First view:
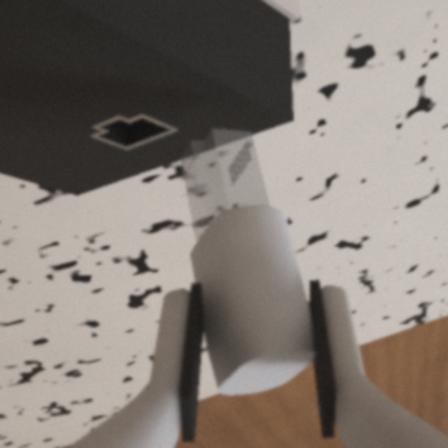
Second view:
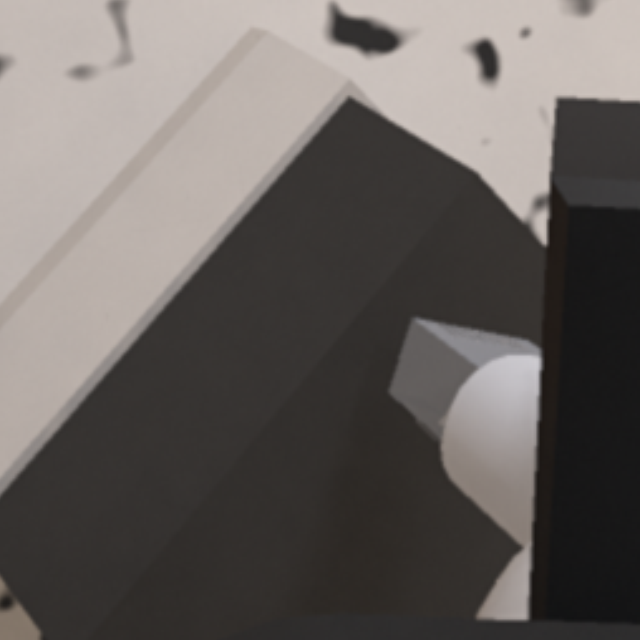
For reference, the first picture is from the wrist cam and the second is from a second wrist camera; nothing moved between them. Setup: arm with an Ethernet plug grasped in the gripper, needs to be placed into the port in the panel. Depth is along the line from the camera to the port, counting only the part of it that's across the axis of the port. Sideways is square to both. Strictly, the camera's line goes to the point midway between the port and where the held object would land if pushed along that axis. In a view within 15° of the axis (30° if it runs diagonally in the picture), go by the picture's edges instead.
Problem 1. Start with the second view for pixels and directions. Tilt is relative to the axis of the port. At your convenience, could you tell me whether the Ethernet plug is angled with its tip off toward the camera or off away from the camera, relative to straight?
Away
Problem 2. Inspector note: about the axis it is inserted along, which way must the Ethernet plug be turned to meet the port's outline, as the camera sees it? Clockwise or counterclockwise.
clockwise
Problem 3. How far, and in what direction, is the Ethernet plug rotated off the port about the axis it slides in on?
25.3 degrees counterclockwise
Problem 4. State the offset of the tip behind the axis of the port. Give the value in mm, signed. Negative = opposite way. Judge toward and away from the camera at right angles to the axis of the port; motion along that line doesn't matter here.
-20
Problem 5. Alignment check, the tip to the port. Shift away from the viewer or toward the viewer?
Away
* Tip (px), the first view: [218, 150]
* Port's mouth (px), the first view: [134, 132]
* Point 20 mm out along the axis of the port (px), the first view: [128, 241]
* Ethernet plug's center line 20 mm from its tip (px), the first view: [242, 264]
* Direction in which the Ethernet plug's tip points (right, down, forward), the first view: [-0.22, -0.82, 0.53]
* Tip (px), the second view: [458, 364]
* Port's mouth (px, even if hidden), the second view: [501, 415]
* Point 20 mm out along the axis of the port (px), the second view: [636, 518]
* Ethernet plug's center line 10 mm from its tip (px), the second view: [512, 406]
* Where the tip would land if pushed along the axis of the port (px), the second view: [400, 321]
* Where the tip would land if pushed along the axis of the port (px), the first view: [218, 101]
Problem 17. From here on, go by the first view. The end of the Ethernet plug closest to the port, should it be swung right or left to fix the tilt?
It should be swung right.
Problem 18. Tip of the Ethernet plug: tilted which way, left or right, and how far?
9.6° to the left
